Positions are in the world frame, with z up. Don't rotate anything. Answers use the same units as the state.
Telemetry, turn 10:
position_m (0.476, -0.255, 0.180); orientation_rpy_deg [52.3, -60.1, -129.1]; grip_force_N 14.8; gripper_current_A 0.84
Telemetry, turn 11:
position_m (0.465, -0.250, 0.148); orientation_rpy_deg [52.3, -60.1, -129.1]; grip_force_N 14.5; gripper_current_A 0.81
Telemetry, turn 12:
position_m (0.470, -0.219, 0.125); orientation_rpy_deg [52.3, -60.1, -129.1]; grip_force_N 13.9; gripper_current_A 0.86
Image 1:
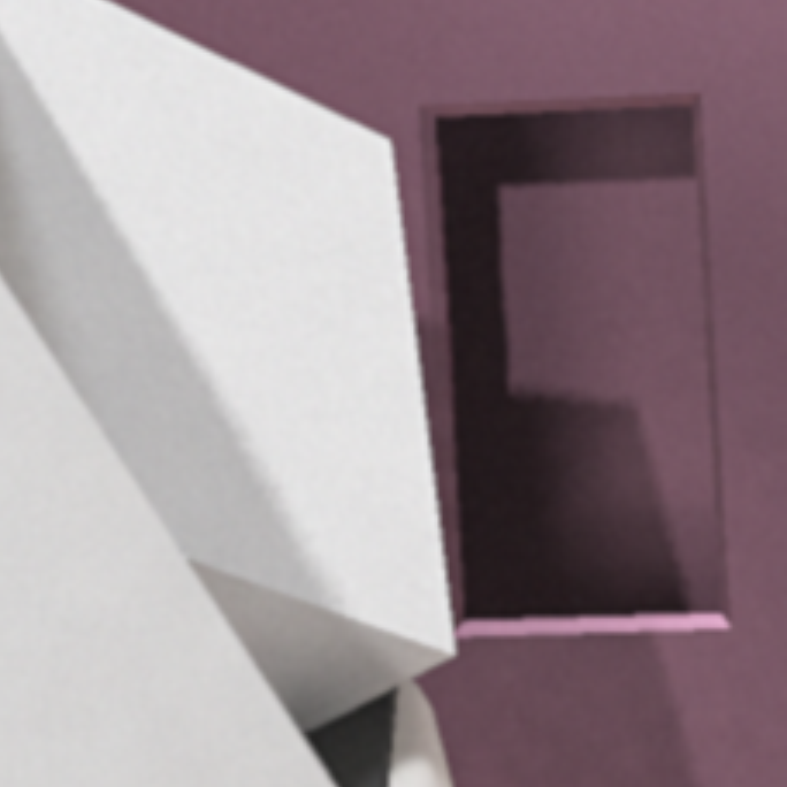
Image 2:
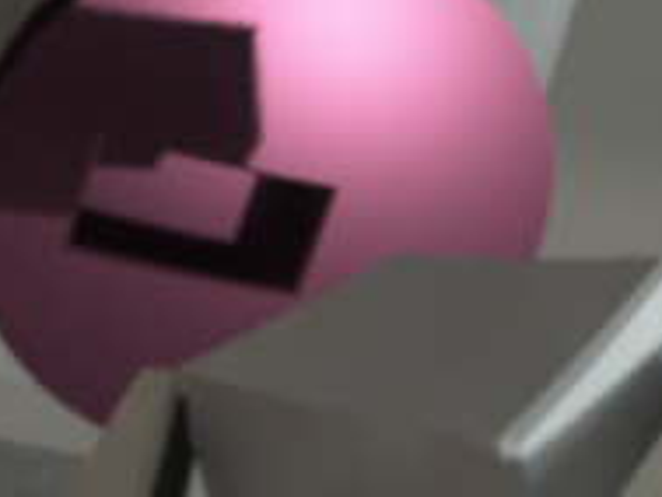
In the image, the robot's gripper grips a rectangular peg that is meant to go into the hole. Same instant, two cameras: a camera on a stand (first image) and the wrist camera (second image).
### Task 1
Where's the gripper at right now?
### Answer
(0.470, -0.219, 0.125)
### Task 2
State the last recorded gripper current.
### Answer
0.86 A
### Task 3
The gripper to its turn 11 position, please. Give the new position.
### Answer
(0.465, -0.250, 0.148)
